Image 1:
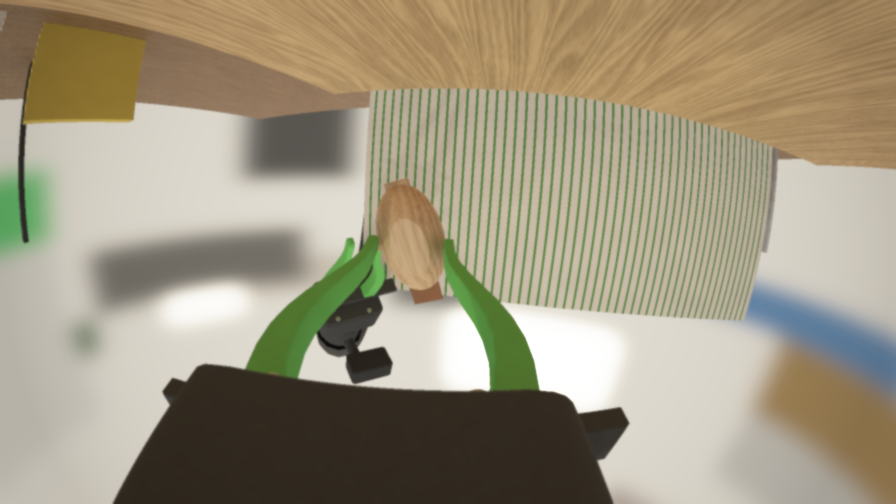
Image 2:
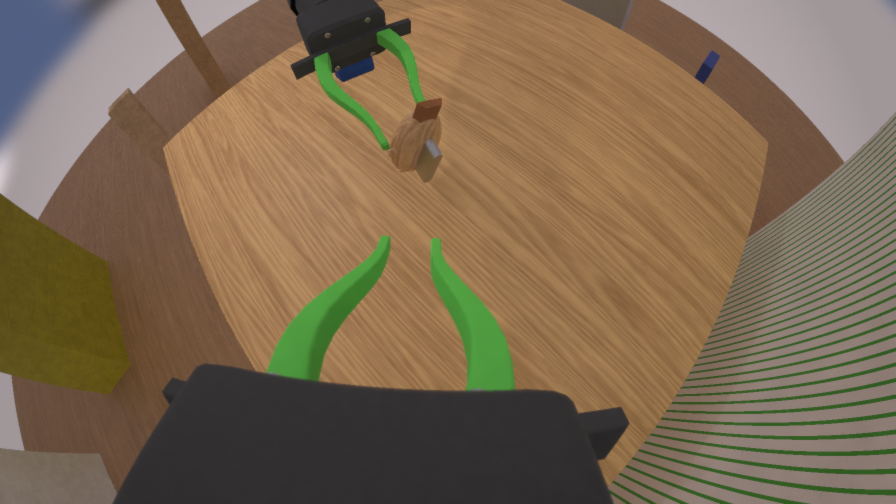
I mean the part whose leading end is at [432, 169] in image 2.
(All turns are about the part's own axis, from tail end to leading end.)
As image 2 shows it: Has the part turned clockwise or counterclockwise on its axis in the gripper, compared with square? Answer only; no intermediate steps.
clockwise

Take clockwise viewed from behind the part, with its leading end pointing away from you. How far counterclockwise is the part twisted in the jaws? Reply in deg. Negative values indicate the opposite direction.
16

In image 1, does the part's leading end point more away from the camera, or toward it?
away
